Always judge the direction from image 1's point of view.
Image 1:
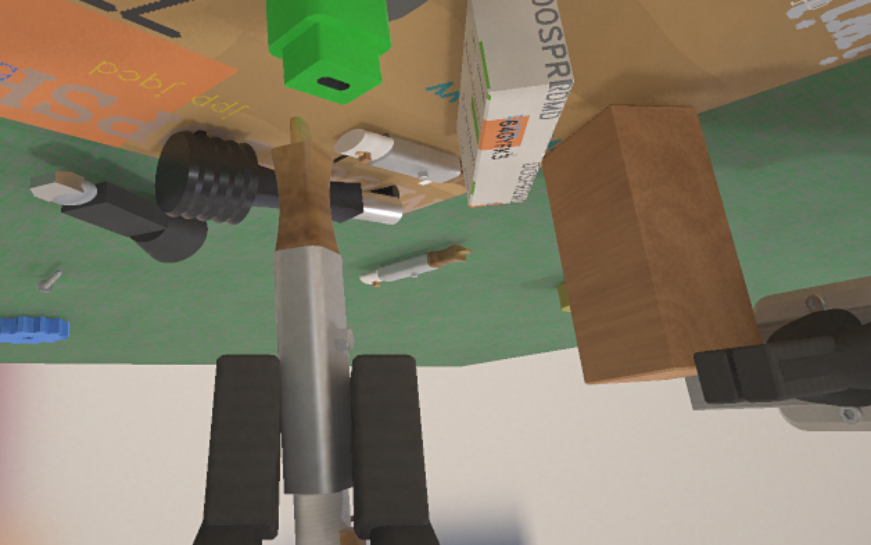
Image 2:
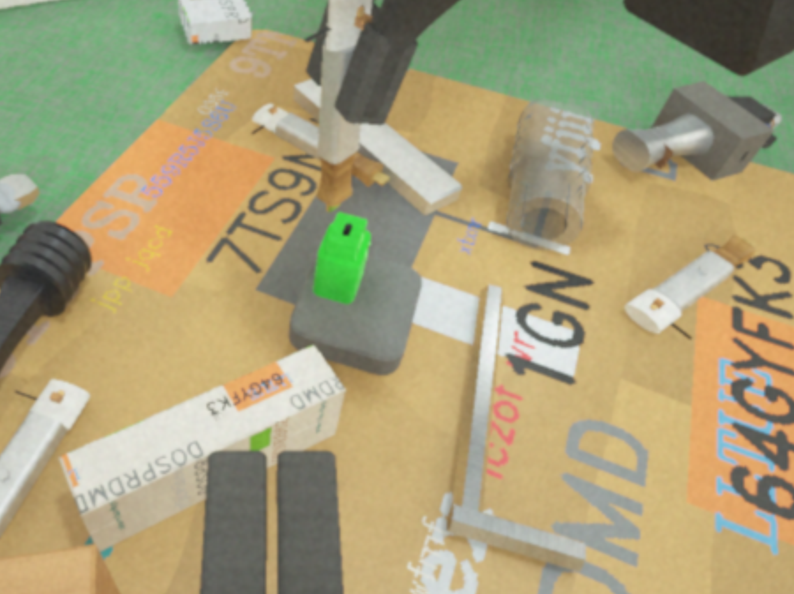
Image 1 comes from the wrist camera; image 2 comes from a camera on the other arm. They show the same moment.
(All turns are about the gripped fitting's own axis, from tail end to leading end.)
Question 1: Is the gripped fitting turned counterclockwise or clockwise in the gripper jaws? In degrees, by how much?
23.6° counterclockwise
